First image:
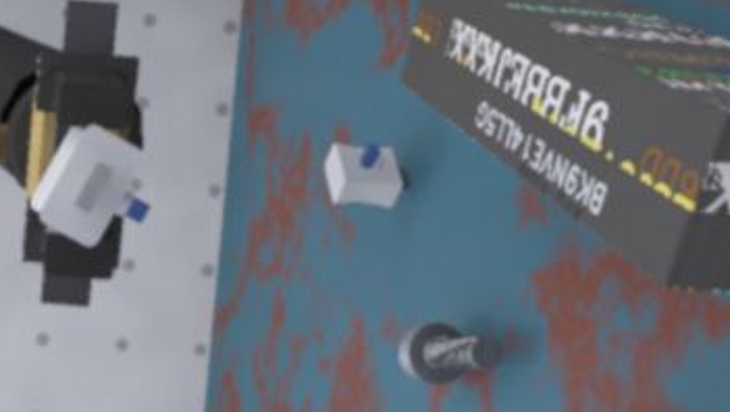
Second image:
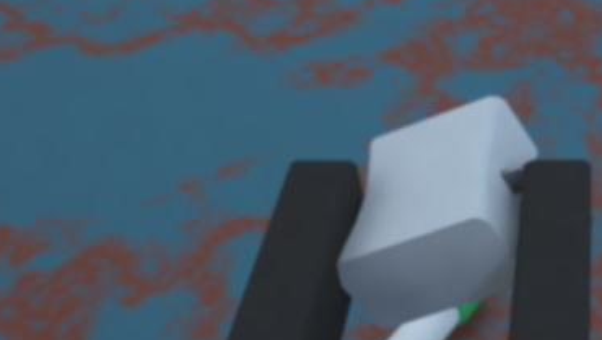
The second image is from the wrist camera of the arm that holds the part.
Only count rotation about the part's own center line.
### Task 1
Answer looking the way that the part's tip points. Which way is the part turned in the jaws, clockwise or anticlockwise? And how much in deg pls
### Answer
anticlockwise, 24 deg
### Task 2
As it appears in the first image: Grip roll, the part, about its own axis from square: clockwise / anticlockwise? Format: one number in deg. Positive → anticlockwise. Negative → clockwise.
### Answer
-24
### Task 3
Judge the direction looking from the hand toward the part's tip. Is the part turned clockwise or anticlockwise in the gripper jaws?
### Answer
anticlockwise
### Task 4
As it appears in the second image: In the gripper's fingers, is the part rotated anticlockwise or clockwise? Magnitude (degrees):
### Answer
anticlockwise, 24 deg
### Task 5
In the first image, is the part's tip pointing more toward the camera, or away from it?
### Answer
toward
